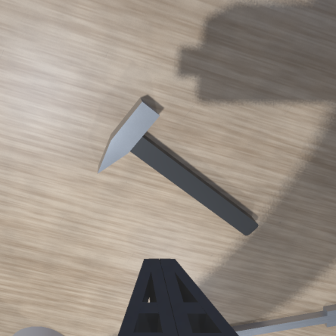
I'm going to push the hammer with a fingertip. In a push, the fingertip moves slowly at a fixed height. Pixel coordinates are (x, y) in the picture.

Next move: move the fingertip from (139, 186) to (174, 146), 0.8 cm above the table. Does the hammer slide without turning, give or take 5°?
No
